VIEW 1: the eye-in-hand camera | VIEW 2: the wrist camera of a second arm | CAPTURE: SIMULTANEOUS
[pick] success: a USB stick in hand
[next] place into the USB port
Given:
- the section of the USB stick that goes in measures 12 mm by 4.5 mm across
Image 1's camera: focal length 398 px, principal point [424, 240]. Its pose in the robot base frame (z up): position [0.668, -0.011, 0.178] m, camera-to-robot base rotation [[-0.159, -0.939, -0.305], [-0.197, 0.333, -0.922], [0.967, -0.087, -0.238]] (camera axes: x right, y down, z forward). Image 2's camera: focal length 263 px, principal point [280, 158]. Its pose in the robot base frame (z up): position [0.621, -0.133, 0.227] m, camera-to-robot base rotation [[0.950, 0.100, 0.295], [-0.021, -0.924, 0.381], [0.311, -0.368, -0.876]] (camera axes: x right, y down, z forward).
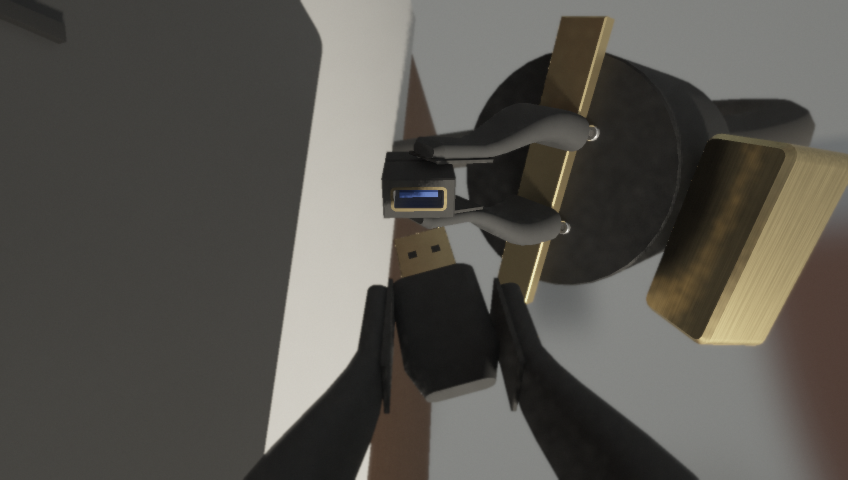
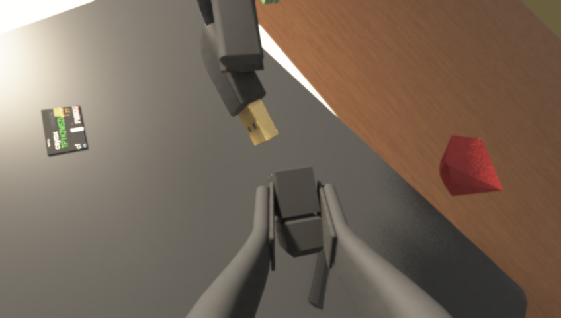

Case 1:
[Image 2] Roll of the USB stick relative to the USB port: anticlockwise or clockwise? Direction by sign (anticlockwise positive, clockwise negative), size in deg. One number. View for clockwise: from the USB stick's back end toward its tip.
+12

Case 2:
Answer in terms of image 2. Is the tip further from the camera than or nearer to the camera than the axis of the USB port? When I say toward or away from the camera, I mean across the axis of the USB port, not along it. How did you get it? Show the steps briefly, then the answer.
Image 2: tip at [266, 140], USB port at [287, 171]
Image 1: tip at [420, 238], USB port at [418, 199]
Let g be the gap along the axis, d the offset away from image 2's camera, and s the offset to the right in image 2
s ≈ -5.0 mm
In image 2 it looks 10.7 mm out along the axis: 1.0 g - 0.09 d = 10.7
In image 1 it looks 0.1 mm across the axis (right is positive): -0.98 d + 0.19 s = 0.1
Solving: g = 10.6 mm, d = -1.1 mm
=> nearer

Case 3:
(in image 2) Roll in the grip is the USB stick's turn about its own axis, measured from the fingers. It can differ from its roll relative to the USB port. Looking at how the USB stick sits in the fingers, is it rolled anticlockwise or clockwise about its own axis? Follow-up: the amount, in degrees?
10° anticlockwise

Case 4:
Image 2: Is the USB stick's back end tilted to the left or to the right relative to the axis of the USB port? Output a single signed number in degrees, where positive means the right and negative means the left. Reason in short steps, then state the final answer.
Tip at [266, 140]
30 mm back along its center line: [219, 52]
If it were straight, that would be at [253, 53]
The difference has a component of 30.6 px to the left
At about 3.16 px/mm, that's 30.6 / 3.16 = 9.7 mm
Its back end leans asin(9.7 / 30) = 19° that way, so its tip points to the right
=> -19

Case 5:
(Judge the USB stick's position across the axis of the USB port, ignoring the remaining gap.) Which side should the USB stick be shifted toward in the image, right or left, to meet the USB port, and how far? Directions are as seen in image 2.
Right, 5.0 mm

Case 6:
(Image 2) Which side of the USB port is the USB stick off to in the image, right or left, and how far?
Left, 5.0 mm

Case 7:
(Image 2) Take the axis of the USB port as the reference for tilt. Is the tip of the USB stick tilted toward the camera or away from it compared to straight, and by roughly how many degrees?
Away from the camera, 15°
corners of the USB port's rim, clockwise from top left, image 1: [393, 190], [444, 189], [443, 208], [394, 208]
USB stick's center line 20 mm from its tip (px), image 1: [440, 313]
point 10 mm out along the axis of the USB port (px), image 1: [419, 217]
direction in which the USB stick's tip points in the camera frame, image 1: [-0.21, -0.76, 0.61]
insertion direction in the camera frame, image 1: [-0.02, -0.50, 0.87]
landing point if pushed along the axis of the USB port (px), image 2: [271, 174]
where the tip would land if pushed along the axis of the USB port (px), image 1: [419, 217]
